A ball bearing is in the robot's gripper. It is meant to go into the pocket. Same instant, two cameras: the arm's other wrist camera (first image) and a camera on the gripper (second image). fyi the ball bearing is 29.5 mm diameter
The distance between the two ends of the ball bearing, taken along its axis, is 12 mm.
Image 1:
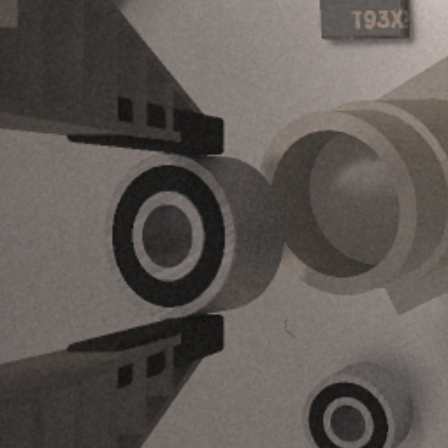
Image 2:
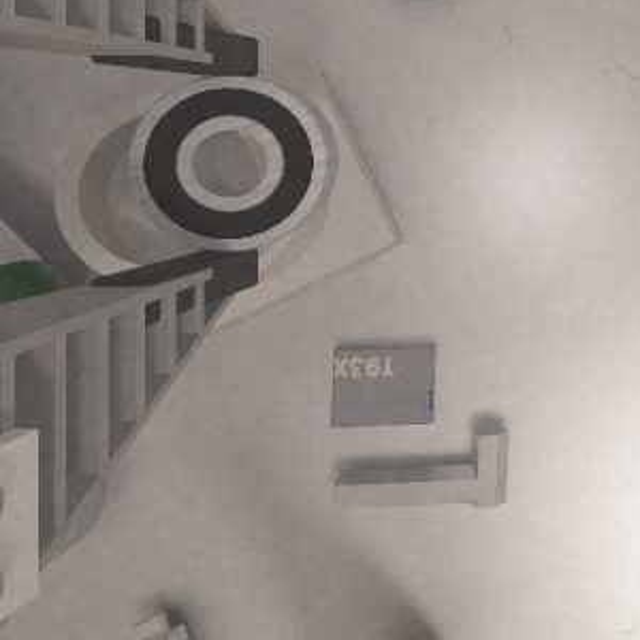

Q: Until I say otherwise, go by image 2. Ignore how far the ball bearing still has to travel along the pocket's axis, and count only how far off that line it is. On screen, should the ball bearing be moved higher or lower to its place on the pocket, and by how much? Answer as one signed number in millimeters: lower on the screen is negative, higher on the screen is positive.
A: -8 mm
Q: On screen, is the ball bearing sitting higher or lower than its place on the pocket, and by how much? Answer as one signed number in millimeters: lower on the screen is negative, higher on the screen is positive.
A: +8 mm
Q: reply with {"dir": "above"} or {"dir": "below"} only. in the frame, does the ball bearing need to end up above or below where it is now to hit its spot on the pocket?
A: {"dir": "below"}
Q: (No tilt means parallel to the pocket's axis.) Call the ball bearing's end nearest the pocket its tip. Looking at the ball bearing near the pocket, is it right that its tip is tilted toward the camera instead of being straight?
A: No
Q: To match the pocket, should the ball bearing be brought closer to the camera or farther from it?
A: Farther
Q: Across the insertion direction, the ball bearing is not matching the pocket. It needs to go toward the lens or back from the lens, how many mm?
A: Back from the lens, 14 mm.
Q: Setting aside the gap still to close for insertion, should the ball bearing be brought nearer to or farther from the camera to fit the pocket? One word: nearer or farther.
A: farther
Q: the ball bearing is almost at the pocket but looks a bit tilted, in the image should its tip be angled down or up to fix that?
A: its tip should be angled down.
